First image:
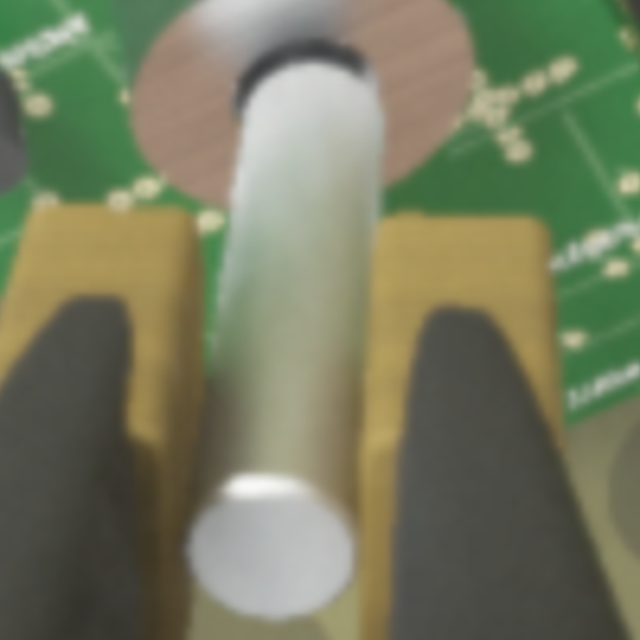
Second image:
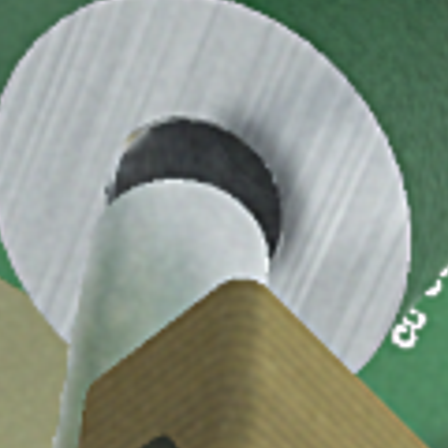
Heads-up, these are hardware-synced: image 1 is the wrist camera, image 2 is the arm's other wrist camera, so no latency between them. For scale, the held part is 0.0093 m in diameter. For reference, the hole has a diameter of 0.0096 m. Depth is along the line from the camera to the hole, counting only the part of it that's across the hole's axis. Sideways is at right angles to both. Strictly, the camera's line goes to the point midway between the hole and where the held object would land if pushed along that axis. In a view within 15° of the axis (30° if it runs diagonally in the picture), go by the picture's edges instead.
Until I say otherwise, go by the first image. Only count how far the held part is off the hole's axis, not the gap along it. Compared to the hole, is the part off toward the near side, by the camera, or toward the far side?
Toward the near side, 1.2 mm.
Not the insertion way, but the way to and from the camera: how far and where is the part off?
1.2 mm too close to the camera
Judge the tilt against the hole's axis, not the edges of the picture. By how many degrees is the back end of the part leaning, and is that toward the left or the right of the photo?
10°, toward the left.
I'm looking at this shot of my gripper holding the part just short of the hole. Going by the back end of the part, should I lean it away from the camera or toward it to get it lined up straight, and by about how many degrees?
Away from the camera, 19°
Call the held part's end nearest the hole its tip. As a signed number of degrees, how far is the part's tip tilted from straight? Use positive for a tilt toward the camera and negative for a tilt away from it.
-19°
